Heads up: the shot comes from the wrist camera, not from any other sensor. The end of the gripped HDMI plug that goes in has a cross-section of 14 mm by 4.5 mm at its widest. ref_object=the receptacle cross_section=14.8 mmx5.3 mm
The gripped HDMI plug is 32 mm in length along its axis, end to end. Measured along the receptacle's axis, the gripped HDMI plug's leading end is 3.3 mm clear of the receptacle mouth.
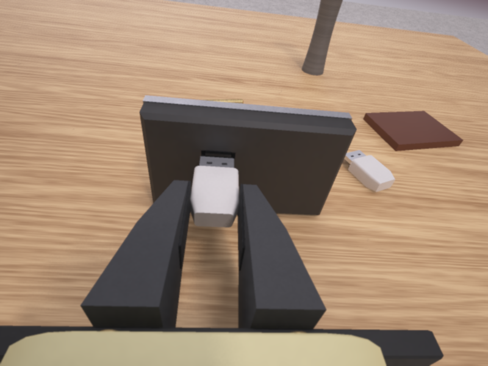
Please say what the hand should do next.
It's lined up and straight, so slide it straight in.
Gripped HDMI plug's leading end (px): (217, 161)
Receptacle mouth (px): (218, 156)
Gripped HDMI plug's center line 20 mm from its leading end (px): (215, 194)
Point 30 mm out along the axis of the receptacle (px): (215, 208)
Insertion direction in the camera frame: [-0.03, -0.68, 0.73]
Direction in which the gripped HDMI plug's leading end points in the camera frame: [-0.03, -0.68, 0.73]
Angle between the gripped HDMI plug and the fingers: 0°
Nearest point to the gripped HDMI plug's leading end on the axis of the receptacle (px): (217, 161)
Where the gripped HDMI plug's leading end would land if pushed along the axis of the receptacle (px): (217, 156)
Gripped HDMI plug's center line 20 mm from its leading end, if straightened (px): (215, 194)
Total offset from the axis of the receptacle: 0 mm
